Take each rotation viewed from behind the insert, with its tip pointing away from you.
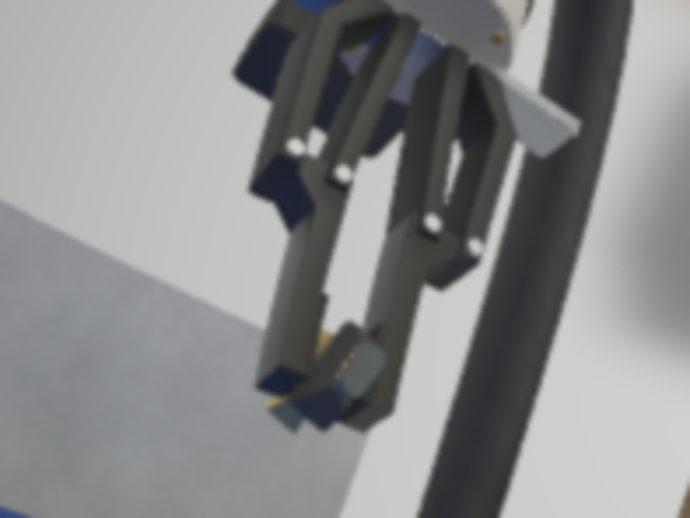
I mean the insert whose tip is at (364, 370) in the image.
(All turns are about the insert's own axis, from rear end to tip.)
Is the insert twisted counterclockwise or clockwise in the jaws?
Counterclockwise
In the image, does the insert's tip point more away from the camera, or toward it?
Toward
